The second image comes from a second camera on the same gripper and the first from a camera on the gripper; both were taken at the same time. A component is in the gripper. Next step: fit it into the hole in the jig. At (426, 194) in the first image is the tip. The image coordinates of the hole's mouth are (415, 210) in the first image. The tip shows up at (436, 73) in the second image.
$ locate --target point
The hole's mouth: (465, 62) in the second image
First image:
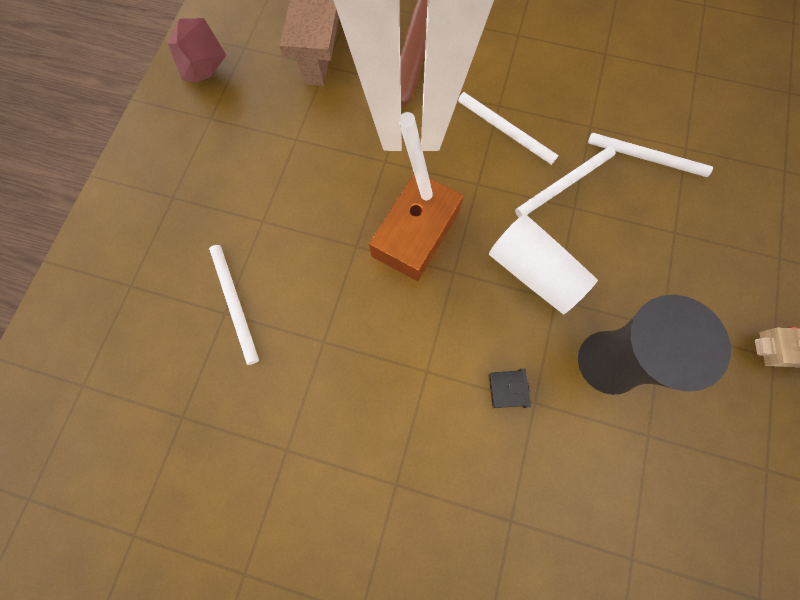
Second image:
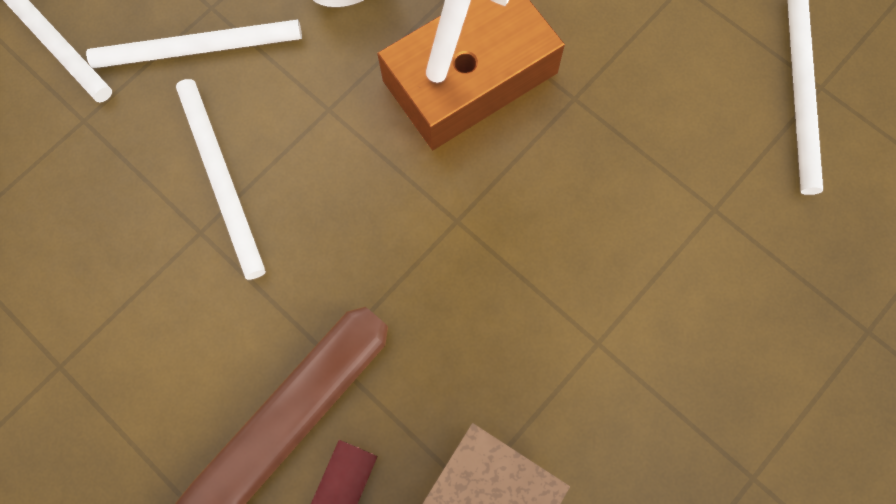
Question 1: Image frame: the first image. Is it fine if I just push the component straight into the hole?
Not yet. Tilt the component's upper end 8° to the right and 6° further from the camera, pivoting on its tip. Shift the component 5 mm to the left and 7 mm nearer to the camera. Then push it straight in.
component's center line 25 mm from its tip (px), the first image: (420, 169)
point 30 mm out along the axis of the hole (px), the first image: (417, 173)
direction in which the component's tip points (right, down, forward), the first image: [0.17, 0.17, 0.97]
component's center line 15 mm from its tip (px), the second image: (445, 41)
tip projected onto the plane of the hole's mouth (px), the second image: (436, 75)
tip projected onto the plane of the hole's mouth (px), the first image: (426, 196)
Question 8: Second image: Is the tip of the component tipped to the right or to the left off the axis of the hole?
left
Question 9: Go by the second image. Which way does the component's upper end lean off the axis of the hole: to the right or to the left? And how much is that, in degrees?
10° right
